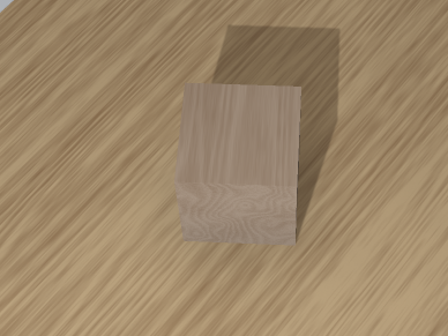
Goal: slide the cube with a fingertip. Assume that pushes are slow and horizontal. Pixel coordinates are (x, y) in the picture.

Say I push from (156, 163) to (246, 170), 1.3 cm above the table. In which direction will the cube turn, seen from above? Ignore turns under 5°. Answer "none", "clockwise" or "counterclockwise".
clockwise
